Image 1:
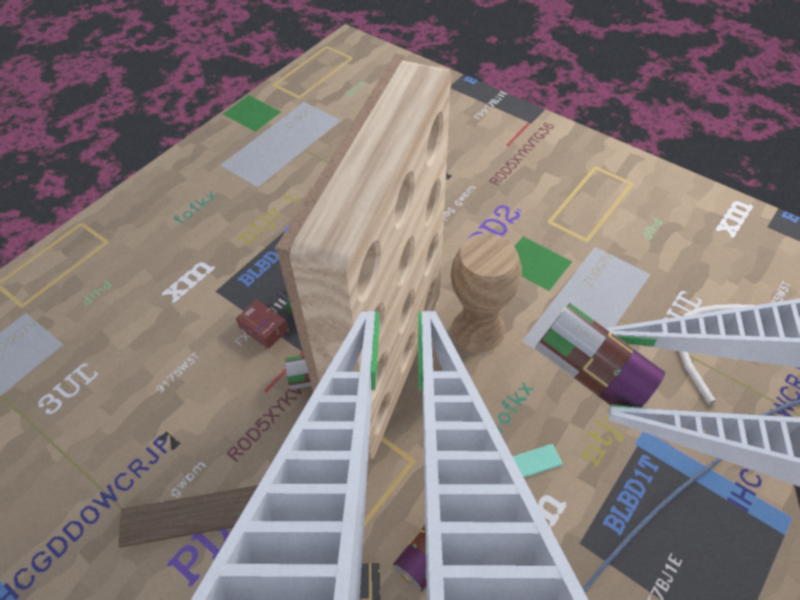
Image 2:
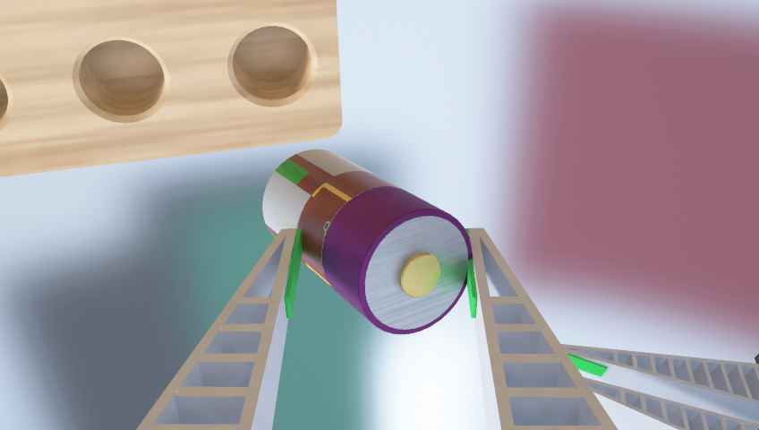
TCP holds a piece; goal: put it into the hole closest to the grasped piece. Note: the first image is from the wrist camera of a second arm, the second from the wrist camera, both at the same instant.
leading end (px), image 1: (551, 325)
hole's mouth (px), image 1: (369, 271)
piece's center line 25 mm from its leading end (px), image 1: (597, 359)
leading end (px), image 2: (311, 200)
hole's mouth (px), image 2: (273, 66)
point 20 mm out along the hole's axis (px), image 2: (279, 90)
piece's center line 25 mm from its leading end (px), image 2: (358, 232)
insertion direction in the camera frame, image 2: [-0.21, -0.55, 0.81]
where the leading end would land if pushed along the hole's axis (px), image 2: (276, 62)
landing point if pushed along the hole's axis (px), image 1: (368, 274)
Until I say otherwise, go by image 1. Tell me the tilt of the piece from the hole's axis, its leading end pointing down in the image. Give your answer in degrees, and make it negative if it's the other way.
-21
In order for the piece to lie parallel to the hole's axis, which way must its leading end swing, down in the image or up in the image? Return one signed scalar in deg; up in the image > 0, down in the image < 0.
-21
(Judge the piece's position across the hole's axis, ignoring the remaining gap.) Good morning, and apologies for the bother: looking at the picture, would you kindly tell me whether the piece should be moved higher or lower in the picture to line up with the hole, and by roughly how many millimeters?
Higher, by 1.7 mm
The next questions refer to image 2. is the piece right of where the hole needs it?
yes
